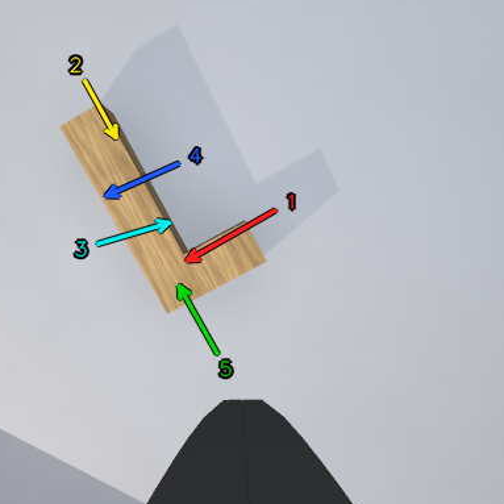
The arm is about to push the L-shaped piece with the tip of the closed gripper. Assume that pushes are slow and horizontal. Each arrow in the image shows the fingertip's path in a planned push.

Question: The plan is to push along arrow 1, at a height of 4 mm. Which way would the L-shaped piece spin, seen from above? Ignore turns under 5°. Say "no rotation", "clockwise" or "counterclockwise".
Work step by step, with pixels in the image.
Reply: The push goes from (274, 210) to (187, 260).
In the image, it goes mostly left.
The center of mass is at (162, 224).
The push's line passes below the center of mass.
Pushing left, below the center of mass, turns it clockwise.
Answer: clockwise
